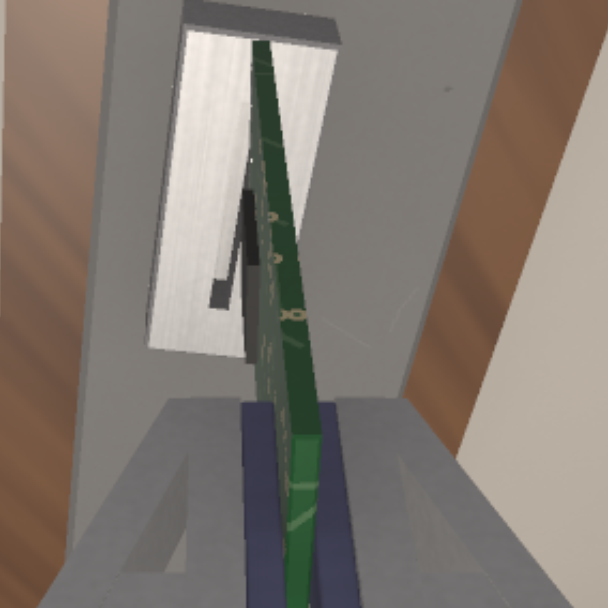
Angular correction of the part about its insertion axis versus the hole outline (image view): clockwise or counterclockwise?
clockwise
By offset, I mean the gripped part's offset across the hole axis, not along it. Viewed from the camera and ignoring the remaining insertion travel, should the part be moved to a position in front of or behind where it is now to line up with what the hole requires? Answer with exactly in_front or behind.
behind
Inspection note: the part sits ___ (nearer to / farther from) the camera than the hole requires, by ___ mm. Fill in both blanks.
Nearer to, 6.2 mm
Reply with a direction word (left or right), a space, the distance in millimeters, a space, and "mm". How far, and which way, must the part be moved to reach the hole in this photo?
left 2.7 mm
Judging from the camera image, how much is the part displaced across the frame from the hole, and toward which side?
2.7 mm toward the right
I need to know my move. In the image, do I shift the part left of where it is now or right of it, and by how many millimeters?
Left of it, 2.7 mm
